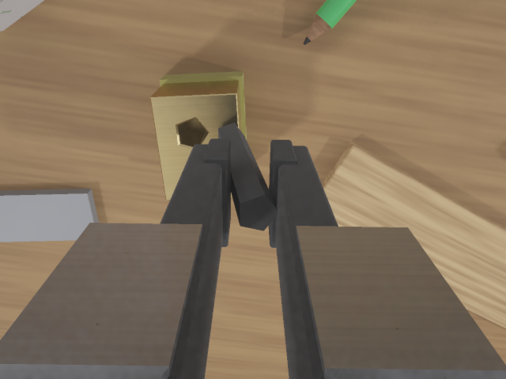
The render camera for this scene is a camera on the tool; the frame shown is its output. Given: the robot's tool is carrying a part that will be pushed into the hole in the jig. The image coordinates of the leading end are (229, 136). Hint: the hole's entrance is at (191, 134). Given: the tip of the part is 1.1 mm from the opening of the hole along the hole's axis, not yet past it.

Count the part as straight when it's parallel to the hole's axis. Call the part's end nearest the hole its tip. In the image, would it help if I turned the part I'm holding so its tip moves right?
Yes
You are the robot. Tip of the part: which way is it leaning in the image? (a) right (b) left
b
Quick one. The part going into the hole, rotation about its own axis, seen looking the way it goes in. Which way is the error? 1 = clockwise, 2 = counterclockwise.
1
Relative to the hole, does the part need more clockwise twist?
No.
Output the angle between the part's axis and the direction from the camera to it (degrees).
20 degrees
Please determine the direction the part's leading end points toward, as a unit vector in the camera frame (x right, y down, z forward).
[-0.16, -0.44, 0.88]
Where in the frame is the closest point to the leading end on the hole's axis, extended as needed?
(191, 135)
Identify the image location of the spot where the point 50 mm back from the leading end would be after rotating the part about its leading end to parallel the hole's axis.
(220, 193)
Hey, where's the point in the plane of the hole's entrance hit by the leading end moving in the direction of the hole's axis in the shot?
(230, 135)
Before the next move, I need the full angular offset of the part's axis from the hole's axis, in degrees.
10 degrees
